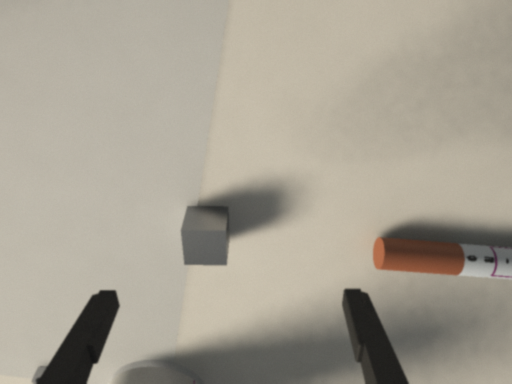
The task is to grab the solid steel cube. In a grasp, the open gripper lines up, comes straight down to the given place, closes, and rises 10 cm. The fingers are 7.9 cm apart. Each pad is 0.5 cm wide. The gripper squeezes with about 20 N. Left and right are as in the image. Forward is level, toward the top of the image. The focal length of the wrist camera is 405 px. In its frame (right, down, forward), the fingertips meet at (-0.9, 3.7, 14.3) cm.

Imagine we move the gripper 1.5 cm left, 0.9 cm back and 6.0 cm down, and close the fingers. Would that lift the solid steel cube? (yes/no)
yes

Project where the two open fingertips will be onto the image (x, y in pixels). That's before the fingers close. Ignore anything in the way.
(126, 222) and (287, 221)

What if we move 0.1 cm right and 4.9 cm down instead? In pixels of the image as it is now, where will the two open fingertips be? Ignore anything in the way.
(152, 219) and (325, 218)

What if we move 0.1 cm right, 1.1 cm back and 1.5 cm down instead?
(136, 289) and (333, 287)
